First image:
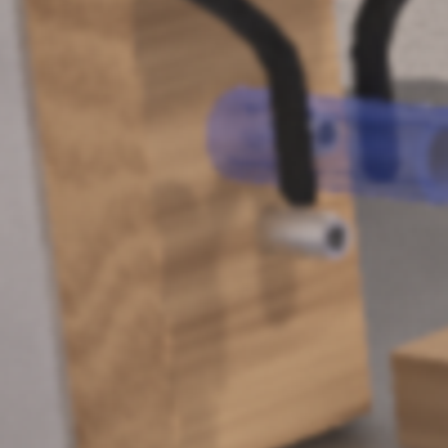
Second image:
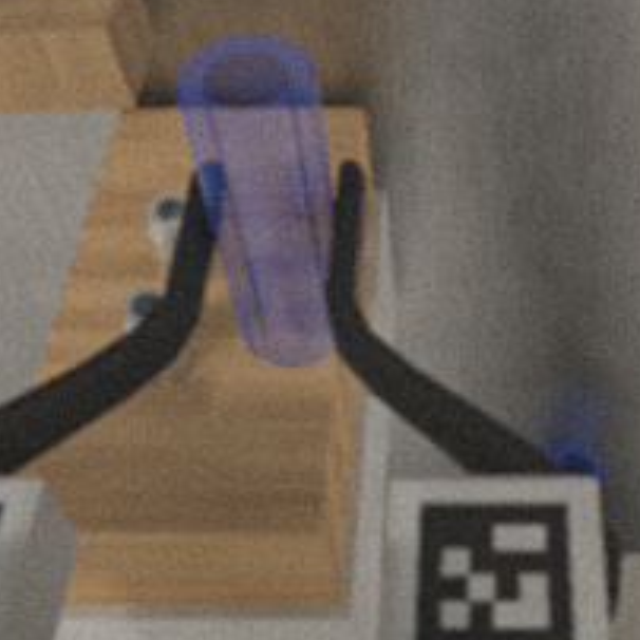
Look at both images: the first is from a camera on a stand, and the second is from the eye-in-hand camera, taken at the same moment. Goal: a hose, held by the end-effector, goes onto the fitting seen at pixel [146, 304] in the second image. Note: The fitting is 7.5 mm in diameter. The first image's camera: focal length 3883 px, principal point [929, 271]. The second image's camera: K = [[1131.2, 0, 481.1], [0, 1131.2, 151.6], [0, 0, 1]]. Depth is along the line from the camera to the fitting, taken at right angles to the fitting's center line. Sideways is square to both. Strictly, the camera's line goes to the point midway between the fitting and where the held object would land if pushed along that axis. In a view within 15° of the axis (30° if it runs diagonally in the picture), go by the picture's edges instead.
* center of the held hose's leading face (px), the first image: [237, 134]
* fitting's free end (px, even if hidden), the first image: [326, 133]
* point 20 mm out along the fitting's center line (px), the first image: [429, 146]
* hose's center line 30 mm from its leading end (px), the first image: [396, 151]
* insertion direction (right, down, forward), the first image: [-0.81, -0.11, 0.58]
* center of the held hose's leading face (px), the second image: [296, 322]
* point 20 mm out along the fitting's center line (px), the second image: [106, 197]
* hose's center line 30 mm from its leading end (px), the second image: [260, 149]
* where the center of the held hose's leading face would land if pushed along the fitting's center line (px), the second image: [299, 334]
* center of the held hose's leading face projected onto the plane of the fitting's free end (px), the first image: [224, 132]
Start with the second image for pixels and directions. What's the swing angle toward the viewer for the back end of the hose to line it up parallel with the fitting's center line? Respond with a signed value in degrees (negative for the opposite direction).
-1
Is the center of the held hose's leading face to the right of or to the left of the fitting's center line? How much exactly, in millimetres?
right, 16.2 mm
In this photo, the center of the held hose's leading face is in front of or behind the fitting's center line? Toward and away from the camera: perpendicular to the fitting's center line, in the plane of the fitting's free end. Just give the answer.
in front
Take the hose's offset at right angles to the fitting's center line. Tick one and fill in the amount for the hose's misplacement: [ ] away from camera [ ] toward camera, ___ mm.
Toward camera, 11.2 mm
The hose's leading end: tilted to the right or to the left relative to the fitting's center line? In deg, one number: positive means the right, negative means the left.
0
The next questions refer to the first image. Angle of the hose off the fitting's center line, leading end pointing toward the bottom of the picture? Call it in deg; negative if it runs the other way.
1
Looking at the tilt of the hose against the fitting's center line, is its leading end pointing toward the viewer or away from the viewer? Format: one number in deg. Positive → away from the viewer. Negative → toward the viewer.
0
